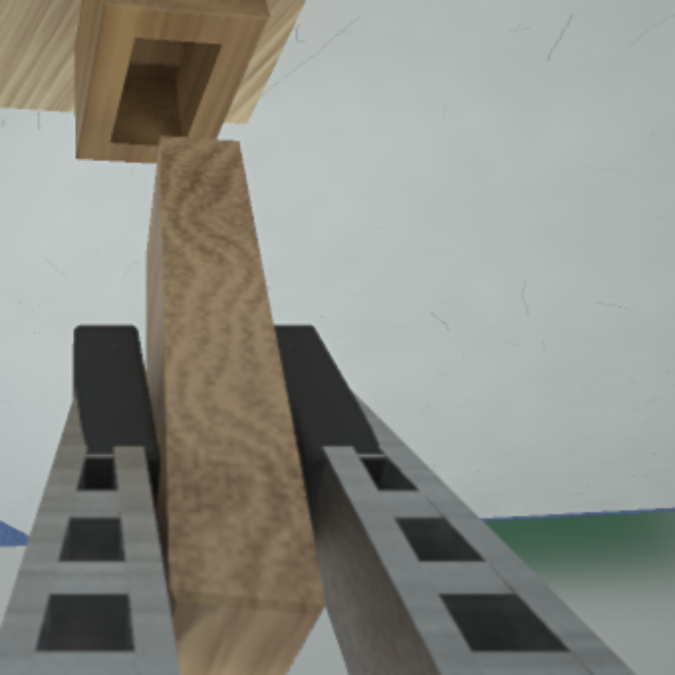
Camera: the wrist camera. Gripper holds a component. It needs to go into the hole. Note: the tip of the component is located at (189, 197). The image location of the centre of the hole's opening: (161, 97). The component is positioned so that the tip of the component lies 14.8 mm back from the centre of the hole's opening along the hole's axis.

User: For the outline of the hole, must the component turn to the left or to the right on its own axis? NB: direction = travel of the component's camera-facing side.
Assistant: Right

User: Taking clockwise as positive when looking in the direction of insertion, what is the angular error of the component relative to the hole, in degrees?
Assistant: -6°

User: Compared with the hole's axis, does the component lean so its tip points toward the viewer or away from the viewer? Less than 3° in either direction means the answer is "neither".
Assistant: Away

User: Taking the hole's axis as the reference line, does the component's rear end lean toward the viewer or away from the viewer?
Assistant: Toward

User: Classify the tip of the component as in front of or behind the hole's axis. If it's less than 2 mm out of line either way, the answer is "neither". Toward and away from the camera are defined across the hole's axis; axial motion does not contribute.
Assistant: Behind

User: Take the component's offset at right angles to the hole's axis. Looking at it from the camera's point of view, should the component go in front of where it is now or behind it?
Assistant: front

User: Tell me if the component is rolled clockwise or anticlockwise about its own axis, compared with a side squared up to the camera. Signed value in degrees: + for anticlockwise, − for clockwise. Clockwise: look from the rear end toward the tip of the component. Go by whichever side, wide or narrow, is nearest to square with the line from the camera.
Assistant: -11

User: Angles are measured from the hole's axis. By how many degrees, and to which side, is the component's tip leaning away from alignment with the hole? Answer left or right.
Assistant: 2 degrees, right

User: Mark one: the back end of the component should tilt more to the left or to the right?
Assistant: right
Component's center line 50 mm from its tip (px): (208, 443)
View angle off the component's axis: 36°
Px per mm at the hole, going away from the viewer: 4.0
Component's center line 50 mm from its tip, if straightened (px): (225, 499)
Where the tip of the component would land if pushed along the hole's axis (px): (181, 131)
